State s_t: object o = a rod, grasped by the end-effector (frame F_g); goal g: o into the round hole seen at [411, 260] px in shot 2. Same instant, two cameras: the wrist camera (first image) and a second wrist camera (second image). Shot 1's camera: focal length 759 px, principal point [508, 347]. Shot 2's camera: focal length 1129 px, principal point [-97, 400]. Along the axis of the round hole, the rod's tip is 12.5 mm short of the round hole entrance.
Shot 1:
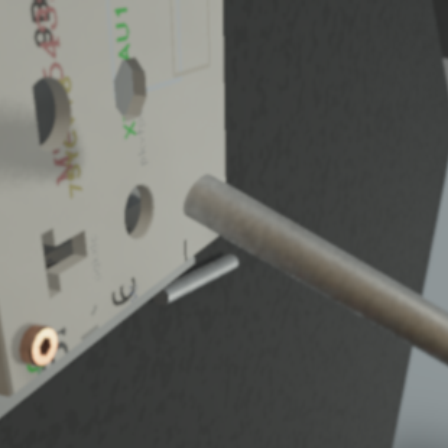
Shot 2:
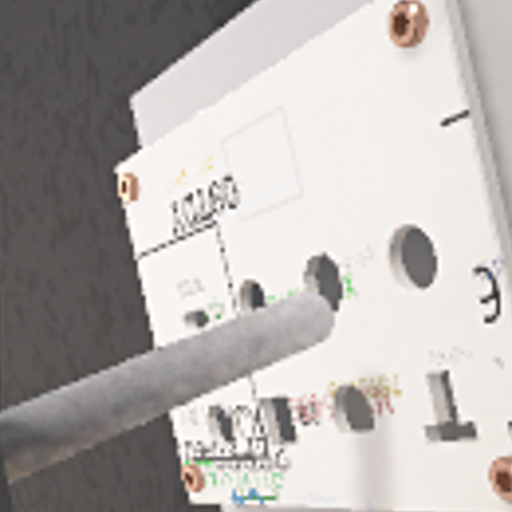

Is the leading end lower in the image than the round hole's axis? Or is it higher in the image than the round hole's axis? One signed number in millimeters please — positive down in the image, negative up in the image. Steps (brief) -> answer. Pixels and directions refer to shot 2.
Leading end at [309, 317], round hole at [411, 260]
Gap along the axis ≈ 12.5 mm
Pushed straight in, it lands at [386, 300]
Its miss has a component of 34.7 px down in the image
Scale that way ≈ 7.27 px/mm
Offset = 34.7 / 7.27 = 4.8 mm
Final answer: 4.8
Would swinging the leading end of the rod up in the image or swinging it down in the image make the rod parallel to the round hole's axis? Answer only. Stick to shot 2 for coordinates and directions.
Down
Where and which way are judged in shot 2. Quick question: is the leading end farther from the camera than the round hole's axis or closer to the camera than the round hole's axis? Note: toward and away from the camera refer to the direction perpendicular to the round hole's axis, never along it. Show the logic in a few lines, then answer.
Shot 2: leading end at [309, 317], round hole at [411, 260]
Shot 1: leading end at [198, 195], round hole at [139, 212]
Let g be the gap along the axis, d the offset away from shot 2's camera, and s the offset downward in shot 2
s ≈ 4.8 mm
In shot 2 it looks 13.8 mm out along the axis: 0.78 g + 0.62 d - 0.01 s = 13.8
In shot 1 it looks -4.4 mm across the axis (down is positive): -0.93 d + 0.37 s = -4.4
Solving: g = 12.5 mm, d = 6.6 mm
Final answer: Farther
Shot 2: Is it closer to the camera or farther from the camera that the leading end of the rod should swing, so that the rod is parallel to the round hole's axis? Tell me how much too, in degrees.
Closer, 18°
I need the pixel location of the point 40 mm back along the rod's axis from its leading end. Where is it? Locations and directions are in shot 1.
[416, 321]
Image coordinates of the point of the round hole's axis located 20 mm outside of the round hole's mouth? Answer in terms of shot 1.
[255, 234]
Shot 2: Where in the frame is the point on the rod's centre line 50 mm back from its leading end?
[43, 430]
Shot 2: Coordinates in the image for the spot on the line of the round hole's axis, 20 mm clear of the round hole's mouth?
[282, 286]
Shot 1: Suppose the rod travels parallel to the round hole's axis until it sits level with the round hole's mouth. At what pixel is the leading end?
[121, 180]
